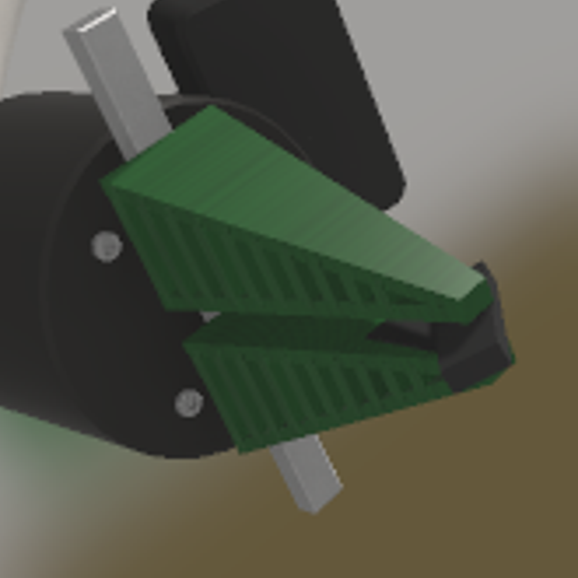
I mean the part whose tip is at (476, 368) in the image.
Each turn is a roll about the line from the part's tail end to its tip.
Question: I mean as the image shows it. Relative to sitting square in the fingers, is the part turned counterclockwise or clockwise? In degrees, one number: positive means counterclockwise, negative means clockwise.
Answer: +10

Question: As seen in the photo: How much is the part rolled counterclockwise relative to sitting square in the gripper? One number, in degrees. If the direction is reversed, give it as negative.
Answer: +10

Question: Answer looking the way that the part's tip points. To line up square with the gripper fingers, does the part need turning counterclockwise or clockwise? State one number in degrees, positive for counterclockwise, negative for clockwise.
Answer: +10
